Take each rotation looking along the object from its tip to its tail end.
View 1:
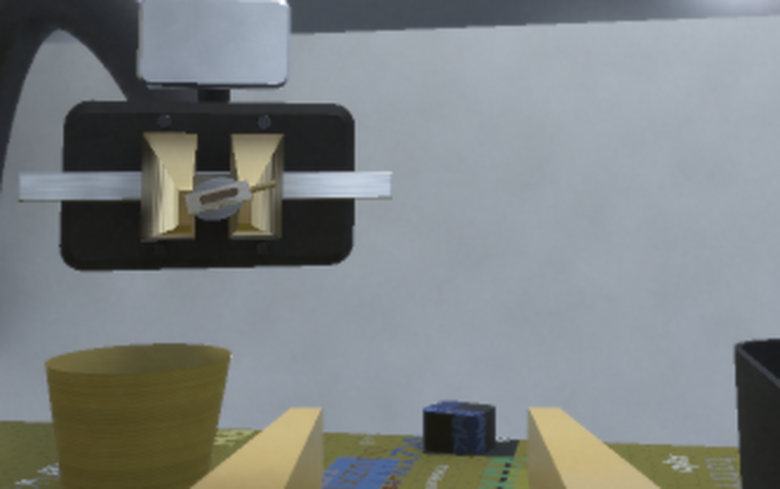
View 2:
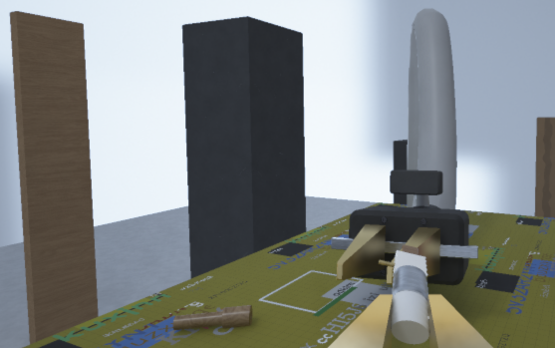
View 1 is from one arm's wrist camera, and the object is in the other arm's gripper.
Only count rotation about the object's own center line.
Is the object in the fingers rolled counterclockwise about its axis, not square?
Yes
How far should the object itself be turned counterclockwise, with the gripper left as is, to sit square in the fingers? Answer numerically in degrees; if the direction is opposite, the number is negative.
-13.7
